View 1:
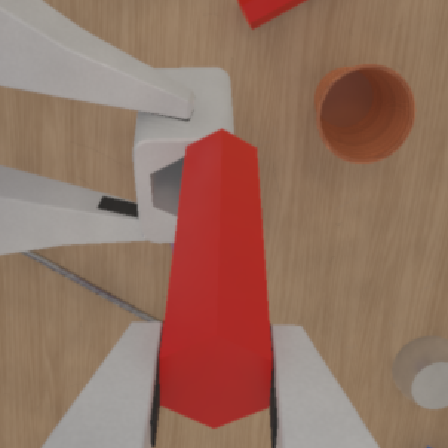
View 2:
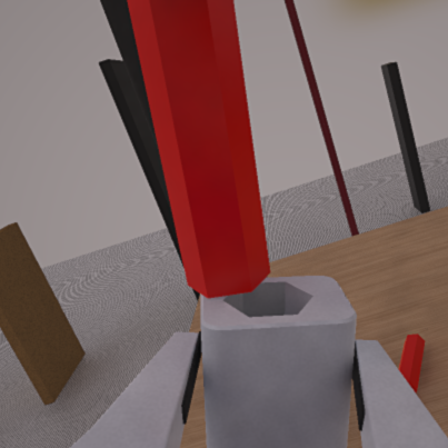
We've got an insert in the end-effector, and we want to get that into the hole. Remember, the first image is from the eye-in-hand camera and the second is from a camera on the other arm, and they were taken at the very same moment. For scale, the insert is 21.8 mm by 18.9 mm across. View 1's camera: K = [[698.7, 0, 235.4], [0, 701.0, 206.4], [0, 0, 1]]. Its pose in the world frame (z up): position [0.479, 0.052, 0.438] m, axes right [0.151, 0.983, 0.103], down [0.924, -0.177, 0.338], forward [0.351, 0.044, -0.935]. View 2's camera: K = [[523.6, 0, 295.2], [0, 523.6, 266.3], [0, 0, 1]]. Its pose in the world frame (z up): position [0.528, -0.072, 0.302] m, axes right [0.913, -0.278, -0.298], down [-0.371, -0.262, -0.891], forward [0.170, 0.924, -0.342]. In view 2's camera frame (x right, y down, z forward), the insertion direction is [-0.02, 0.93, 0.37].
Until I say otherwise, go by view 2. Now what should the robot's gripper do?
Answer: Tilt the insert's tail end 7 degrees right and 3 degrees farther from the camera, pivoting on its tip. Move the insert 10 mm right and 9 mm closer to the camera. Then slide it straight in.
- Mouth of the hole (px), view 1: [186, 190]
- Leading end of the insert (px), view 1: [221, 165]
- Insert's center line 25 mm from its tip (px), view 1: [219, 213]
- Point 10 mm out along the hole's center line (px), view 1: [186, 212]
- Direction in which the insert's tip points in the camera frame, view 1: [-0.01, -0.51, 0.86]
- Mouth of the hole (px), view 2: [268, 298]
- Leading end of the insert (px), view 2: [229, 278]
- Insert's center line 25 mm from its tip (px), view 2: [213, 186]
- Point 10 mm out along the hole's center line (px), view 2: [268, 260]
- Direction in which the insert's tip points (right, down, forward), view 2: [0.10, 0.90, 0.42]
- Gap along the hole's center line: 2 mm
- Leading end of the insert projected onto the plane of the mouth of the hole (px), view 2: [229, 284]
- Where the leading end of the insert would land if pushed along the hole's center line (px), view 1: [220, 162]
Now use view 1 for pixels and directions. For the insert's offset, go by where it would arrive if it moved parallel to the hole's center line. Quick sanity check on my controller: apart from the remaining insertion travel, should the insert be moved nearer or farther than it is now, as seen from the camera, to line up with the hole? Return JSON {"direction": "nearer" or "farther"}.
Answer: {"direction": "farther"}
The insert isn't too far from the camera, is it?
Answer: No, it isn't.
